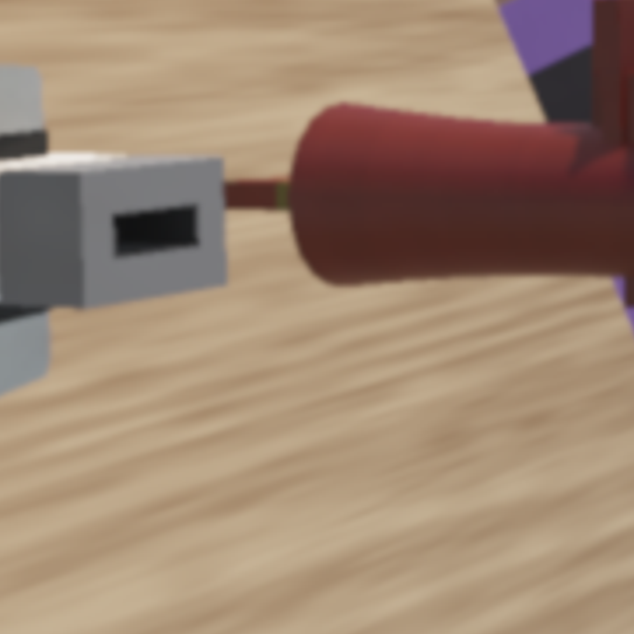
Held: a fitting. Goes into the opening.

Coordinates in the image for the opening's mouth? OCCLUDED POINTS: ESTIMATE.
(156, 230)

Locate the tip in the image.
(259, 192)

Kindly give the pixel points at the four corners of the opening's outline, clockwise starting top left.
(112, 214), (197, 203), (199, 246), (113, 258)

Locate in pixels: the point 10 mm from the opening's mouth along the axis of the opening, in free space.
(285, 235)

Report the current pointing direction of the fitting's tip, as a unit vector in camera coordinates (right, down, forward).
[-0.77, 0.03, 0.64]

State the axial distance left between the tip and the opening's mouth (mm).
10.1 mm

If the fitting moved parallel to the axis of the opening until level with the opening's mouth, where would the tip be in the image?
(128, 189)

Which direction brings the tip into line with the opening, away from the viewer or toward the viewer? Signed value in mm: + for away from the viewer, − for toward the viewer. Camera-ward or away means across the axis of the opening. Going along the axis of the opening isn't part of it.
2.8

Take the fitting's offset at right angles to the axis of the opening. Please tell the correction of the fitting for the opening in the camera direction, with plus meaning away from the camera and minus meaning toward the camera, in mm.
+2.8 mm

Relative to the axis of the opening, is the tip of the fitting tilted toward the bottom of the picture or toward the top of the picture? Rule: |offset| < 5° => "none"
none

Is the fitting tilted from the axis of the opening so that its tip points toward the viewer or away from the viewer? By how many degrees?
0.0°
